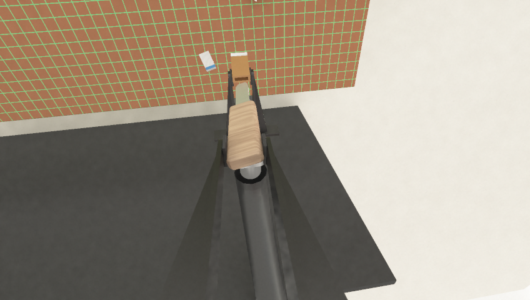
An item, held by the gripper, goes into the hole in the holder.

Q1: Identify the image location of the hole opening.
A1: [241, 78]
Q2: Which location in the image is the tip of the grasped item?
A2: [241, 83]
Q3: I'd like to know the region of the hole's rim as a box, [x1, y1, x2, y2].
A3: [234, 76, 248, 81]
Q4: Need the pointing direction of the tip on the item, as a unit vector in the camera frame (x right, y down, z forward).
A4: [-0.11, -0.58, 0.81]
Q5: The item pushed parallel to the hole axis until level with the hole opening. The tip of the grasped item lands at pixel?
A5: [240, 74]
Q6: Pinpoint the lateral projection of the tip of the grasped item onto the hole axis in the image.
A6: [242, 88]
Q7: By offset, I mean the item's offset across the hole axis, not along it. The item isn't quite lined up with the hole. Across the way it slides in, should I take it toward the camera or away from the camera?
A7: away
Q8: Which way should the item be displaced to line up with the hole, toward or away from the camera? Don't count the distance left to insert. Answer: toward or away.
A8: away
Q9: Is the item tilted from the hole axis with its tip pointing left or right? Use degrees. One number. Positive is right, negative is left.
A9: 1
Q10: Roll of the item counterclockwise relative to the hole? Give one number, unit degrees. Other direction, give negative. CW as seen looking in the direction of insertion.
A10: 14
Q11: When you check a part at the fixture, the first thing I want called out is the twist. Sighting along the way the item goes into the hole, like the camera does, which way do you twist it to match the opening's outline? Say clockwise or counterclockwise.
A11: clockwise
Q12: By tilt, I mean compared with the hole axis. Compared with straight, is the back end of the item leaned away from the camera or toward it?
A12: Toward the camera
